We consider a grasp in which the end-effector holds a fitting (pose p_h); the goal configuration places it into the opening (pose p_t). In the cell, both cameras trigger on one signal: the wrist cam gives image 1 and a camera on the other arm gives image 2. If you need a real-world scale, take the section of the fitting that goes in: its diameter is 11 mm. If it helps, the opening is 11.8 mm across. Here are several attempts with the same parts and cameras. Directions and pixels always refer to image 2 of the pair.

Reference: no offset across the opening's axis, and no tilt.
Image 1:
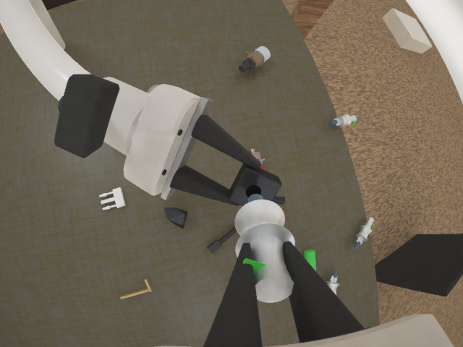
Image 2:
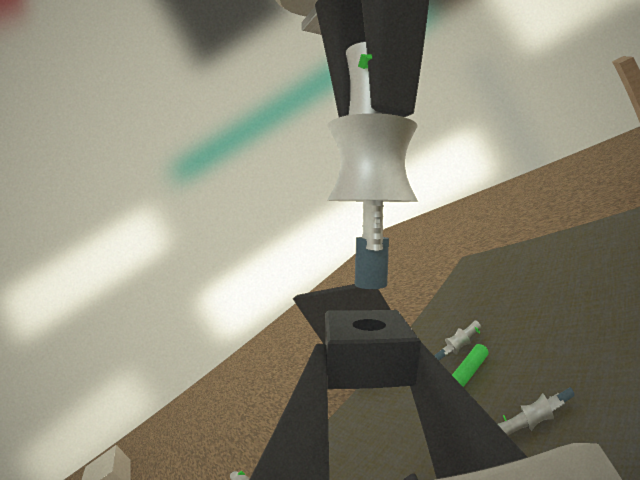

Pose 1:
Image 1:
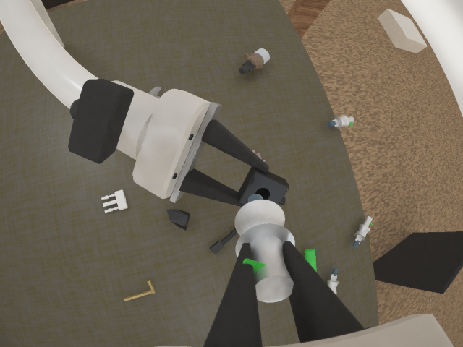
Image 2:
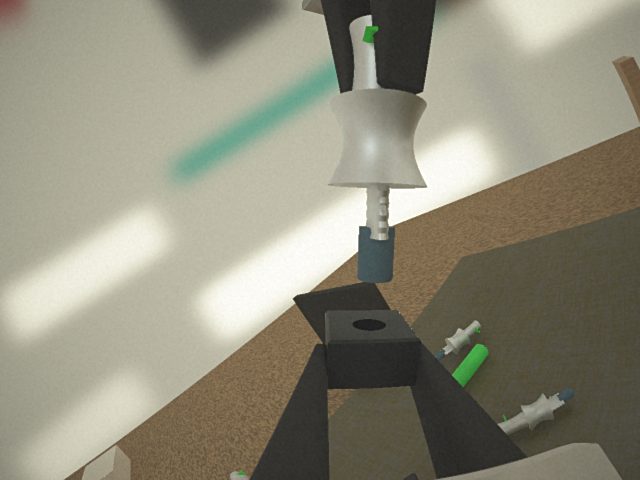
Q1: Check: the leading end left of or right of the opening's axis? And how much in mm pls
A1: right, 1 mm

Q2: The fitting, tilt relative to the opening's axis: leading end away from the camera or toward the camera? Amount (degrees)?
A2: away, 1.0 degrees
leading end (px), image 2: (374, 278)
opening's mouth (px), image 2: (369, 324)
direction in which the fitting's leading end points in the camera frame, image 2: [-0.02, 0.99, 0.11]
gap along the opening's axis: 18 mm

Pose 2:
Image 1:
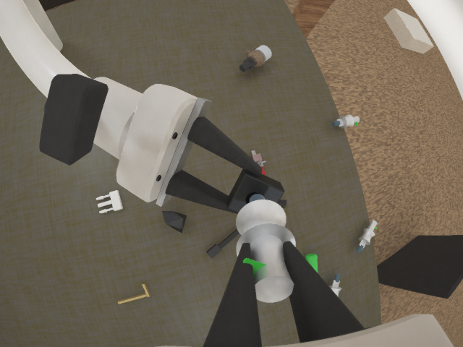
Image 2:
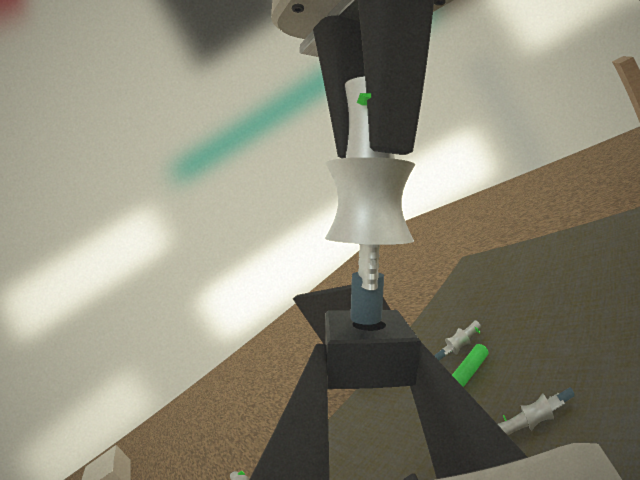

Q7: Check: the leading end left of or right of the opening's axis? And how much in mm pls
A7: left, 1 mm

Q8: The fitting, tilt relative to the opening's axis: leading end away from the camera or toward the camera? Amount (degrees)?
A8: away, 0.6 degrees
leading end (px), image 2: (366, 319)
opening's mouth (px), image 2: (369, 324)
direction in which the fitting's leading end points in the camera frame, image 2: [-0.01, 0.99, 0.11]
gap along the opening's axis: 1 mm

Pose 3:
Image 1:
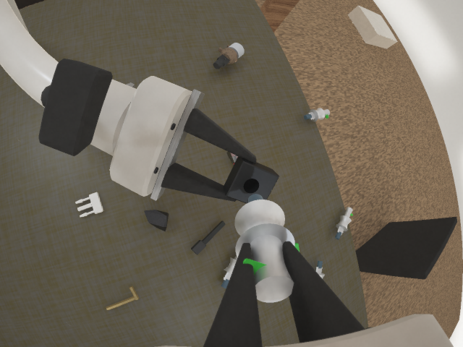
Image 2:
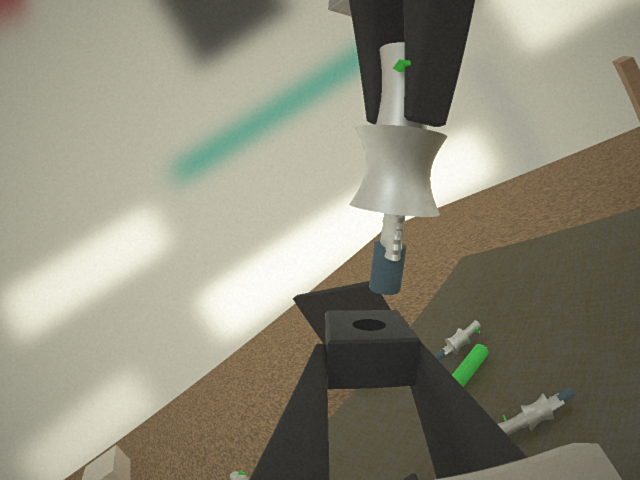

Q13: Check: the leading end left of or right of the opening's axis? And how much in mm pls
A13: right, 5 mm

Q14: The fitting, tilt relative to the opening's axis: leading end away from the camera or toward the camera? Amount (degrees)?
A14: away, 7.1 degrees
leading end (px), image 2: (384, 289)
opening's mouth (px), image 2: (369, 324)
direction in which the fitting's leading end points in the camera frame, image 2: [-0.07, 0.97, 0.23]
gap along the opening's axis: 12 mm
